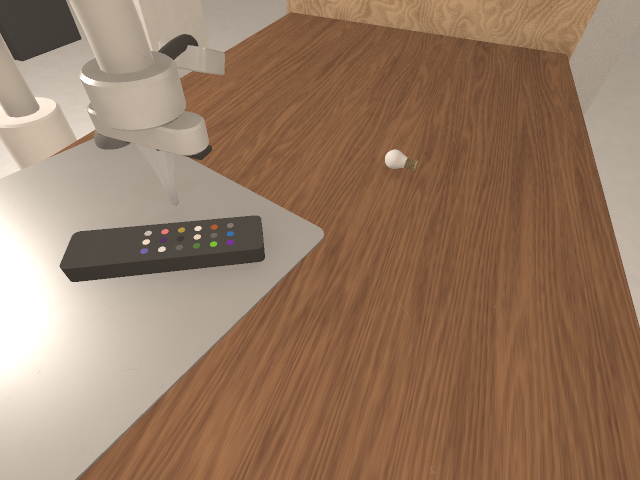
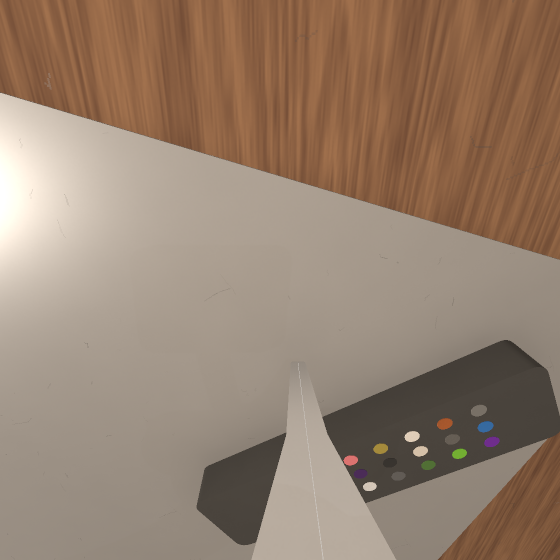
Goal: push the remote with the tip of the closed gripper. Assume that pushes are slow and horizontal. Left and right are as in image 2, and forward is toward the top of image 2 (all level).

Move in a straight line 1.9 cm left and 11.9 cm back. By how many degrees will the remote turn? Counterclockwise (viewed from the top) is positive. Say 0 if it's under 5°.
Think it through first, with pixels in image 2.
The push goes from (297, 364) to (262, 517).
In image 2, it goes mostly down.
The center of mass is at (362, 452). Projected to the push's height, it's at (361, 448).
The push's line passes left of the center of mass.
Pushing down, left of the center of mass, turns it counterclockwise.
Answer: 24

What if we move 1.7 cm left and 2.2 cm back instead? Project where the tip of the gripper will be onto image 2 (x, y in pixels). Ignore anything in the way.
(261, 400)
